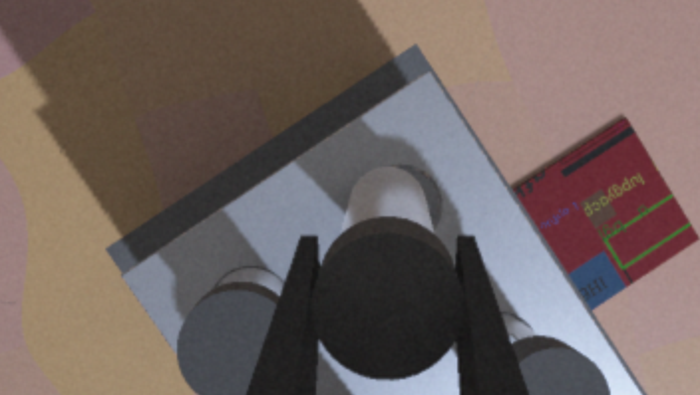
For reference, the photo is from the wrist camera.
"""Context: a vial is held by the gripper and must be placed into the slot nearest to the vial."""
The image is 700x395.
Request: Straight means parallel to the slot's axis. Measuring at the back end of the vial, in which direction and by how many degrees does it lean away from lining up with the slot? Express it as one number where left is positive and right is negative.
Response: +6°
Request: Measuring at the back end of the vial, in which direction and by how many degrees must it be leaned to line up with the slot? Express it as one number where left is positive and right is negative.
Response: -6°
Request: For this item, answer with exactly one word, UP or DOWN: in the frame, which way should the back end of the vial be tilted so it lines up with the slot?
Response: UP
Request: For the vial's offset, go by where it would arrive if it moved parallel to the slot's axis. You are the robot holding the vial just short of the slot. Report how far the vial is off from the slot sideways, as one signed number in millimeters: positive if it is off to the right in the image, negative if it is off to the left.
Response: -4.0 mm
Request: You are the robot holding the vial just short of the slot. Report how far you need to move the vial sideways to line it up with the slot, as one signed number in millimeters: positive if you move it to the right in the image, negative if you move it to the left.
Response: +4.0 mm
